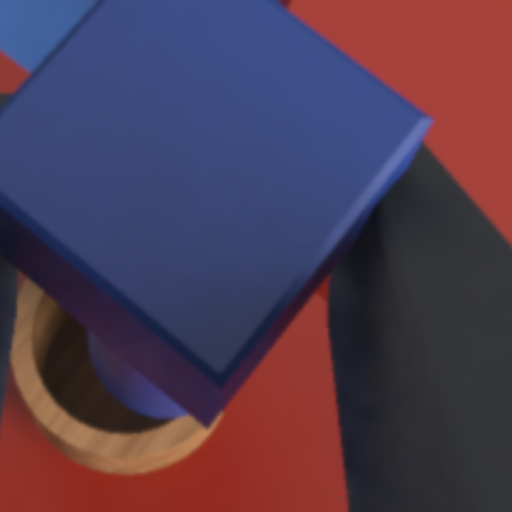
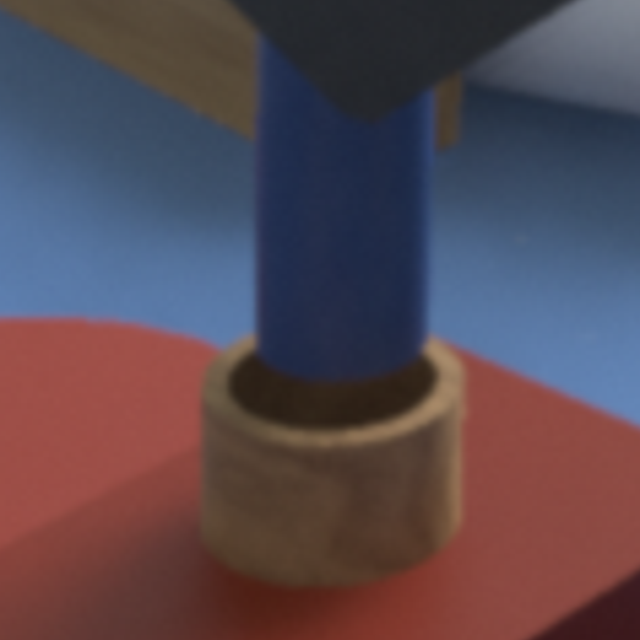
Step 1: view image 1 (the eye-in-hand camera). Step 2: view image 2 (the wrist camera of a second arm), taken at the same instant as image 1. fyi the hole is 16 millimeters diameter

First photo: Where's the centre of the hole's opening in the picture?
[126, 336]
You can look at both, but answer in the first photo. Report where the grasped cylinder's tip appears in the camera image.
[168, 335]
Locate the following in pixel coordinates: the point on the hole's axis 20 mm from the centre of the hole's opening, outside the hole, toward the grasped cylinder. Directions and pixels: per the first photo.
[124, 285]
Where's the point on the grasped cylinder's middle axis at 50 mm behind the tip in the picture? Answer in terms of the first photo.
[191, 163]
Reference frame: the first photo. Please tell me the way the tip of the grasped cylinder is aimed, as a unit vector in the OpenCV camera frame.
[-0.03, 0.42, 0.91]
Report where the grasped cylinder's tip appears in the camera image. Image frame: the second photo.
[341, 338]
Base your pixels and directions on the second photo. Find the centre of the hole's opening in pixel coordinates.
[333, 379]
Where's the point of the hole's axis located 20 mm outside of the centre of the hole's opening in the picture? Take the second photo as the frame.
[338, 135]
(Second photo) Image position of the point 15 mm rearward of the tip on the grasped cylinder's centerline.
[344, 156]
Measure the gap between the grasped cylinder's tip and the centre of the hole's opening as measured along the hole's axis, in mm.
1.5 mm
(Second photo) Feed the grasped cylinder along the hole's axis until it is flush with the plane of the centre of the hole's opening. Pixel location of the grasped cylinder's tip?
[341, 356]
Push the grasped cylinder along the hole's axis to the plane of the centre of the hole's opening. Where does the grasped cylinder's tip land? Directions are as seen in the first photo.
[167, 339]
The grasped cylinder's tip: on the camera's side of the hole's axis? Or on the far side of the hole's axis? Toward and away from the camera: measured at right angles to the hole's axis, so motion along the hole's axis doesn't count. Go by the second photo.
Far side
